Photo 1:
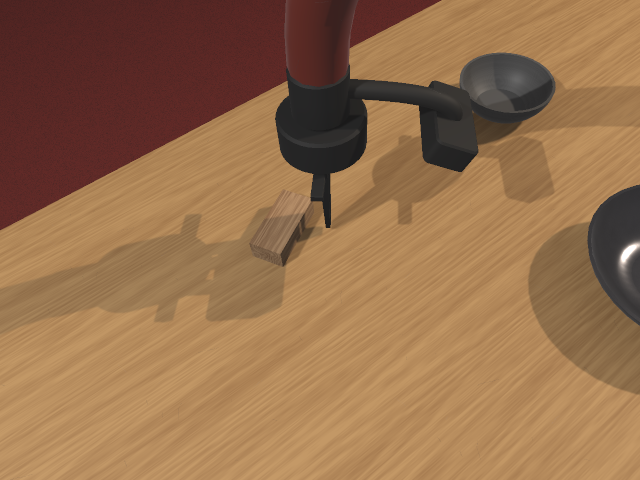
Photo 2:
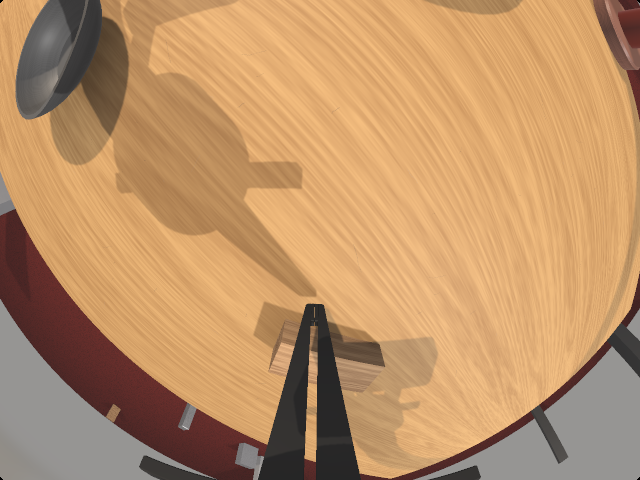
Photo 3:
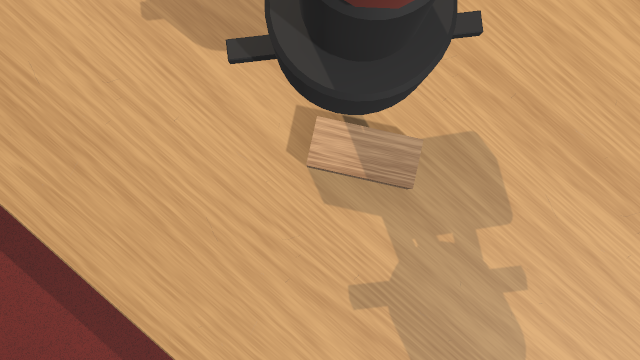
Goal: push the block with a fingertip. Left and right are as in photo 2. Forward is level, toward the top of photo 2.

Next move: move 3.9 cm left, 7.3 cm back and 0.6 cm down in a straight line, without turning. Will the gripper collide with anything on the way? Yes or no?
Yes
